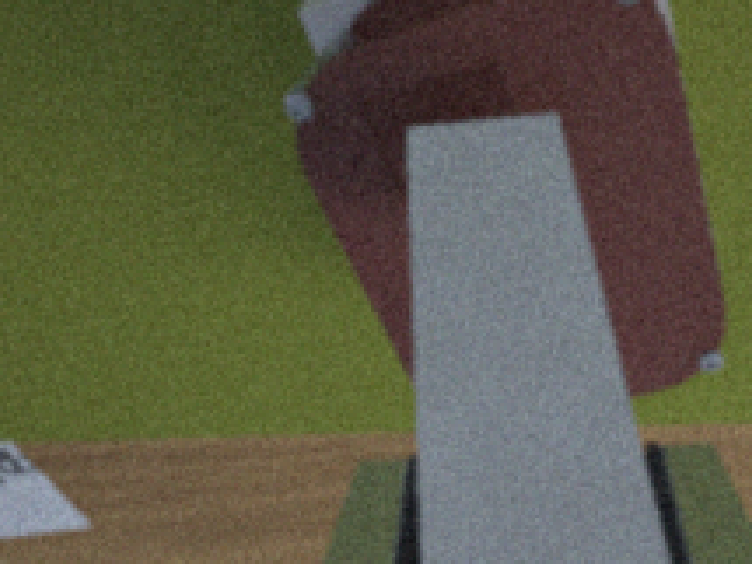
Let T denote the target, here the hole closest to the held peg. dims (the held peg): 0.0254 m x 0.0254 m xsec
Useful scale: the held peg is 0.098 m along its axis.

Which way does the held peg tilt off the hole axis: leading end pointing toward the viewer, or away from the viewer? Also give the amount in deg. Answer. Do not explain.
Toward, 8 deg

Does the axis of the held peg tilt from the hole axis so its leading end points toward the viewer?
Yes

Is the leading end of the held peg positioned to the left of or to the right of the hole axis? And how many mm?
Right, 7 mm

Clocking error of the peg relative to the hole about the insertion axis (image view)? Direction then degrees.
CW 16 deg

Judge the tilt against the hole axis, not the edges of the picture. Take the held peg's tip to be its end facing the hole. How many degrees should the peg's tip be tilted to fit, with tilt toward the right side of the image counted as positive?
10°

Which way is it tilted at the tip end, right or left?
left
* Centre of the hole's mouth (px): (452, 150)
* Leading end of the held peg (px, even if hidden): (487, 183)
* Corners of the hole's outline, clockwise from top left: (362, 105), (494, 59), (537, 192), (417, 229)
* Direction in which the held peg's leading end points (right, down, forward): [-0.09, -0.78, 0.62]
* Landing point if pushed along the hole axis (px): (490, 160)
